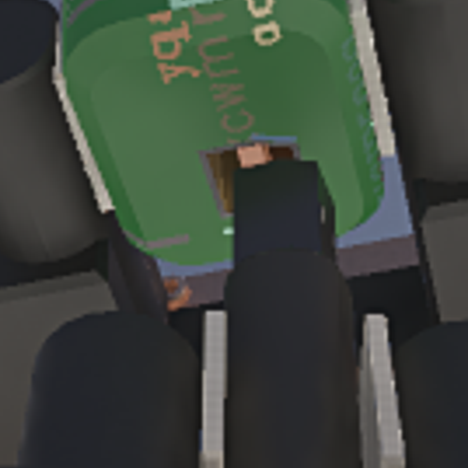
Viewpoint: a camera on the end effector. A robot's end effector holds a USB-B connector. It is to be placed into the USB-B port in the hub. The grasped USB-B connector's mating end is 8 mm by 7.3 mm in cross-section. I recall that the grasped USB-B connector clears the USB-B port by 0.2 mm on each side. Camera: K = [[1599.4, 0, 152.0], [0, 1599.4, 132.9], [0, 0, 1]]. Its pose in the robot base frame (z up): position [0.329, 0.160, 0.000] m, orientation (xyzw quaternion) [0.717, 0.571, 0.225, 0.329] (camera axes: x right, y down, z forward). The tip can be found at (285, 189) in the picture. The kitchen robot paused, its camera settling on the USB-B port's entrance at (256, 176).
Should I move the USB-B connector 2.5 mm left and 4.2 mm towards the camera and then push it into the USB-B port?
Not yet. That move goes the wrong way. Swing the USB-B connector's back end 4° right and 4° away from the camera, pivoting on its tip. Twist it 6° clockwise, as seen from its back end. Move the USB-B connector 2.5 mm left and 4.2 mm away from the camera. Then guide it straight in.
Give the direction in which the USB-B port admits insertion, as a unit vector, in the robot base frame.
[0.00, -0.09, -1.00]
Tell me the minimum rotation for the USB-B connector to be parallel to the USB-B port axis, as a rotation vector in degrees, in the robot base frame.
[-4, 4, 0]
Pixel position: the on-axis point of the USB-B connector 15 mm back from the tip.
(288, 318)
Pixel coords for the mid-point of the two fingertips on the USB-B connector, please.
(290, 399)
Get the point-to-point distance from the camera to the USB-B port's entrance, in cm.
14.9 cm
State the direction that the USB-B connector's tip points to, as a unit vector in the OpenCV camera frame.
[0.04, -0.68, 0.74]
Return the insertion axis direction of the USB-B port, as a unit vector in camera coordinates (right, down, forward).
[-0.03, -0.71, 0.70]
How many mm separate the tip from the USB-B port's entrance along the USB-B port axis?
5.9 mm
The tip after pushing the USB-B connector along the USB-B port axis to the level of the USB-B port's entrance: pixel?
(279, 141)
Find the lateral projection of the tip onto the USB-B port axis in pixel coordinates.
(261, 223)
